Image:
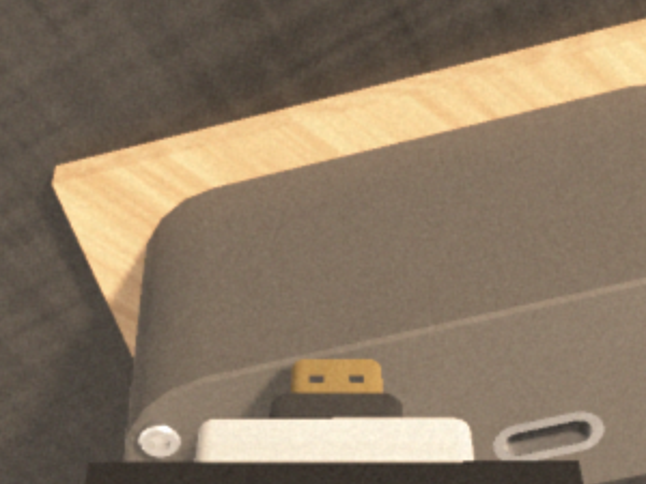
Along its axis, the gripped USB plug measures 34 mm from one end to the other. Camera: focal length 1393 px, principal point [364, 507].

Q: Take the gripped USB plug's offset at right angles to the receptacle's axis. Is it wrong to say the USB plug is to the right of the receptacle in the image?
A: Yes
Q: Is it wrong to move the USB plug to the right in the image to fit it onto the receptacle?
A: No
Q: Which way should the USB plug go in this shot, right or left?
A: It should go right.
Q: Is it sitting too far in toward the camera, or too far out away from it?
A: Too far in toward the camera
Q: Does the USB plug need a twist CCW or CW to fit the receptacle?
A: It needs a 14° twist CCW.
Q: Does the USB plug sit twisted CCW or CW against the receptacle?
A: It sits twisted 14° CW.
